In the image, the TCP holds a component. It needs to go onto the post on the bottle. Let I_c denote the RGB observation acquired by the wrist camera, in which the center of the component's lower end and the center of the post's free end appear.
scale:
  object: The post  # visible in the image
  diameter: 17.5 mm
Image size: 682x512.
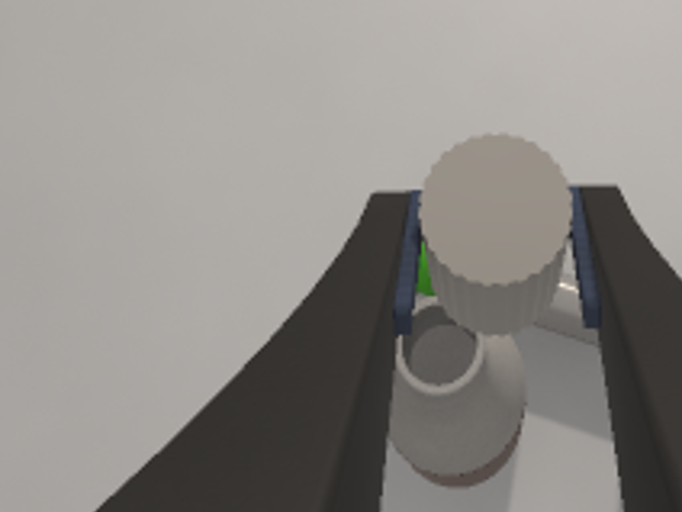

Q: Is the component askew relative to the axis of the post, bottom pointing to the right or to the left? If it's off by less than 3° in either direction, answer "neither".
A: neither
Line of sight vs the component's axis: 16°
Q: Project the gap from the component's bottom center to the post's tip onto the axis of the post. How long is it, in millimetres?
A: Hard to tell from nearly end-on: about 9 to 29 mm. A look from the side would settle it.
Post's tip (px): (439, 343)
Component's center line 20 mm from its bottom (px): (495, 230)
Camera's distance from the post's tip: 18.4 cm
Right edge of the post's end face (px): (485, 343)
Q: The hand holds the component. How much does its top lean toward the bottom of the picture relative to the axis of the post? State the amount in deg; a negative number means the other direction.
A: -1
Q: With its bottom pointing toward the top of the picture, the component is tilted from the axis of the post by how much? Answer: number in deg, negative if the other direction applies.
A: -1
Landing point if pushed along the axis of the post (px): (496, 290)
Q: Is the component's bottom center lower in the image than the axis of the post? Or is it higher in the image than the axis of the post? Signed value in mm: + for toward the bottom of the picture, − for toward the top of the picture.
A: -10
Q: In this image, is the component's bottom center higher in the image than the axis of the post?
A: Yes
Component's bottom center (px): (495, 266)
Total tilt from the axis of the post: 1°
